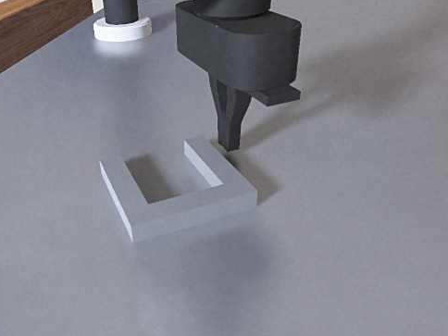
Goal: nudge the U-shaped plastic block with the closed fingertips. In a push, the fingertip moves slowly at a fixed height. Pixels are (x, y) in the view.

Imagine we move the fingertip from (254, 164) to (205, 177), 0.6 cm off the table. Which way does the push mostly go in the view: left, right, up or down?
left

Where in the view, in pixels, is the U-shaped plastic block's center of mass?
(177, 187)

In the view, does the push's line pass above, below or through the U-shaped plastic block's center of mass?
Through it

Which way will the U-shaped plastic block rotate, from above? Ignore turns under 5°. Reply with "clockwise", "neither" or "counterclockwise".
neither
